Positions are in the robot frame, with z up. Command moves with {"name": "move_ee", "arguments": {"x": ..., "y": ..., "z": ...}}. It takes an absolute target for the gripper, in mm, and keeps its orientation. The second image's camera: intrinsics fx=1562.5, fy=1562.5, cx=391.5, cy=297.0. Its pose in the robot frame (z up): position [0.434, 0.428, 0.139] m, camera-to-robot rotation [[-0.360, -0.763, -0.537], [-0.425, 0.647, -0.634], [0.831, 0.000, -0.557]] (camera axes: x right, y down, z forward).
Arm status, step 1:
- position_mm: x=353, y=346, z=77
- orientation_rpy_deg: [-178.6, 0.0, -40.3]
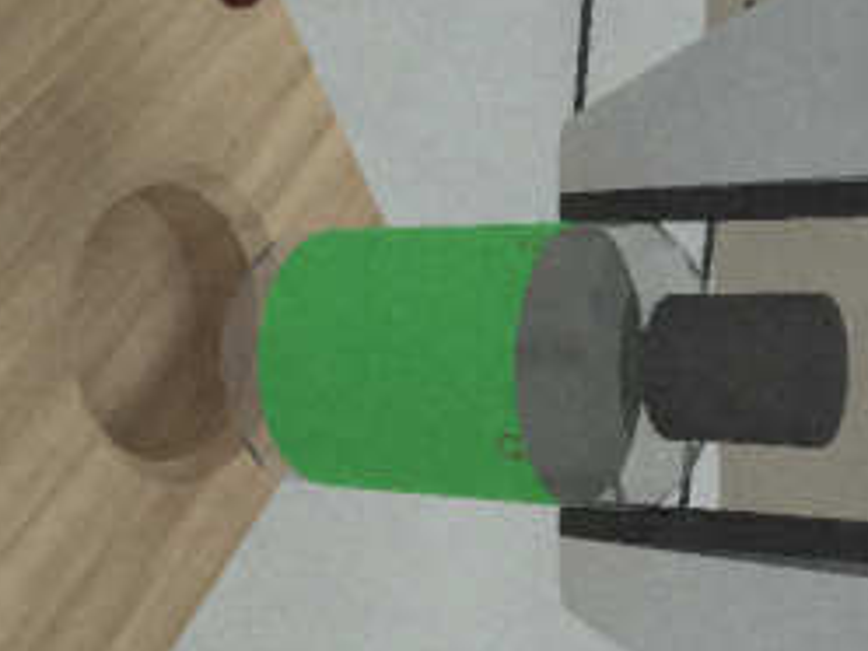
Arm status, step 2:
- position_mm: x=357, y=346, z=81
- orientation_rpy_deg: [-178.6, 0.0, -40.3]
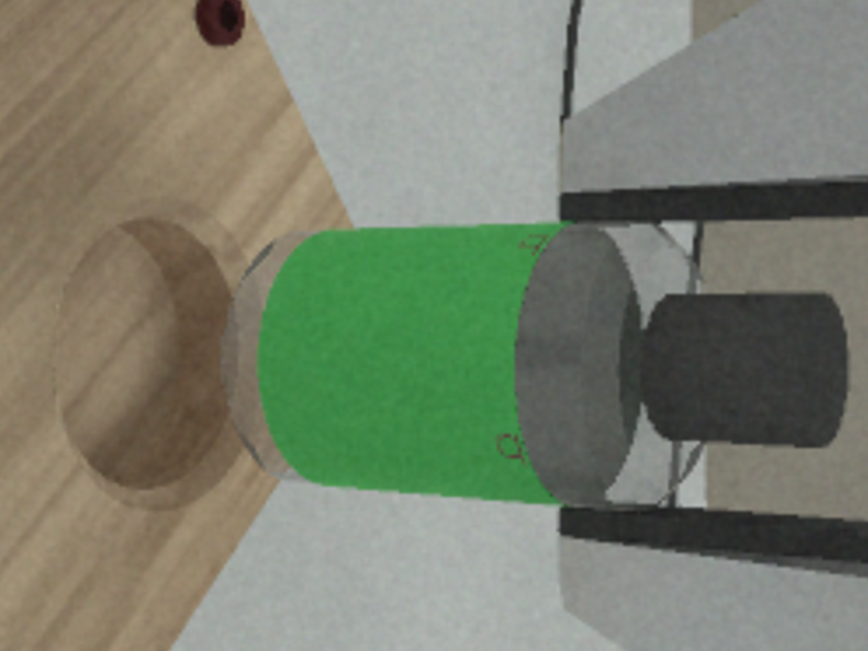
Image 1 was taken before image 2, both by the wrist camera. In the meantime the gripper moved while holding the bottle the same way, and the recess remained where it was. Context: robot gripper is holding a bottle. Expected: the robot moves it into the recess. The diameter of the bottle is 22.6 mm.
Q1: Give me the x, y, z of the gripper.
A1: x=357, y=346, z=81
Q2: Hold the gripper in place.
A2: {"name": "move_ee", "arguments": {"x": 357, "y": 346, "z": 81}}
